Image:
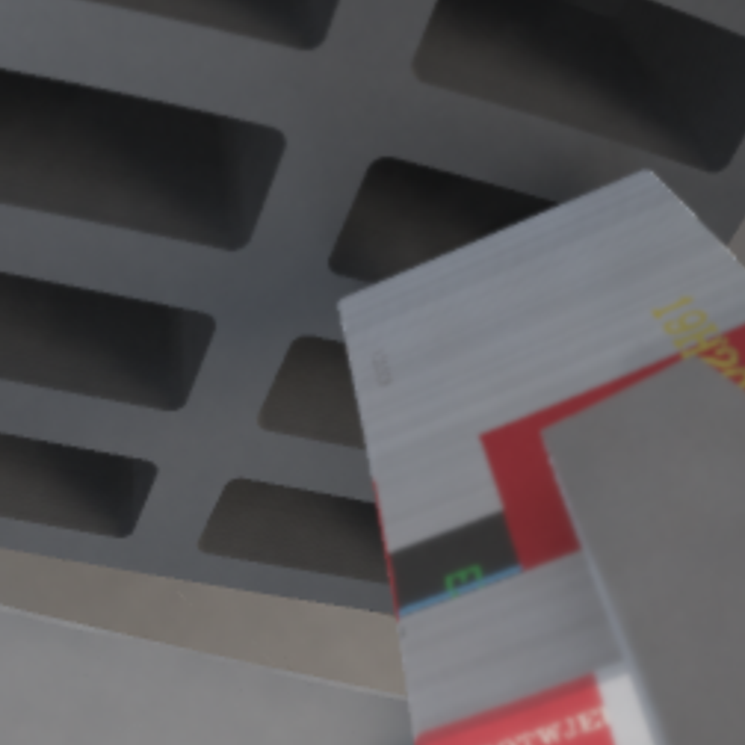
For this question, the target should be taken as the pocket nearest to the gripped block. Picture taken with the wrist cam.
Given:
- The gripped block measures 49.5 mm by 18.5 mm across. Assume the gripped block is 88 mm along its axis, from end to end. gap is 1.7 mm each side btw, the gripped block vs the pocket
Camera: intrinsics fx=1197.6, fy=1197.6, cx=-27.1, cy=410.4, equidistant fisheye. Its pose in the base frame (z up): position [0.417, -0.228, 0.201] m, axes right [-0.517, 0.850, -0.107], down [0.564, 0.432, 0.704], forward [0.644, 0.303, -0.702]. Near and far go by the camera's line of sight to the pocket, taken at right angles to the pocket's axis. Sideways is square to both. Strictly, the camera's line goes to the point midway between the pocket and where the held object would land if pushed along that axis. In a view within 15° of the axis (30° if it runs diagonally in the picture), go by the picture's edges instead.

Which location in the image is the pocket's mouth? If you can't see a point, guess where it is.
(509, 254)
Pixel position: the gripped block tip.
(514, 287)
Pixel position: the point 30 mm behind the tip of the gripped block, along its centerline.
(566, 385)
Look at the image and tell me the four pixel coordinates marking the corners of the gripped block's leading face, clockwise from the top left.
(342, 301), (645, 172), (677, 274), (384, 396)
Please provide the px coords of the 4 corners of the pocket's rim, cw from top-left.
(374, 152), (683, 240), (618, 344), (322, 271)
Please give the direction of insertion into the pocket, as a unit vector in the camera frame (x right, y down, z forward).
[0.11, -0.70, 0.70]
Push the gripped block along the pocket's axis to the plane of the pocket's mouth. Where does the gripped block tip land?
(502, 253)
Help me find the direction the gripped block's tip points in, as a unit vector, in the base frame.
[0.18, 0.21, -0.96]
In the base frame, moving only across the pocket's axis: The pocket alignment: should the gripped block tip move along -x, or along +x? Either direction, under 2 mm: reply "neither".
neither
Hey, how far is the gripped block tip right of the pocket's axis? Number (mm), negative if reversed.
-1
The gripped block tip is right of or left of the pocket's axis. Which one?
Left
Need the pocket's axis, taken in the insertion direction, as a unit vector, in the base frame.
[0.00, 0.00, -1.00]
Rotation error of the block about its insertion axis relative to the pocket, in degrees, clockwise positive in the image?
-42
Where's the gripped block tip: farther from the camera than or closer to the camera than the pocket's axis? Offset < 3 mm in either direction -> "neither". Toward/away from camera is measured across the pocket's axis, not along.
neither
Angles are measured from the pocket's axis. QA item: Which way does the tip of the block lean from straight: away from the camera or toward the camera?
The tip leans 15° away from the camera.
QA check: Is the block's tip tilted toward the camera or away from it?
The tip is tilted 15° away from the camera.
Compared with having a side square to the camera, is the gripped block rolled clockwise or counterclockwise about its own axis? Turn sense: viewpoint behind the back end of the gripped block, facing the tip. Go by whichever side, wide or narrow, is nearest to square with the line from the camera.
Clockwise
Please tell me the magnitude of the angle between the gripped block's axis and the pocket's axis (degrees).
16°
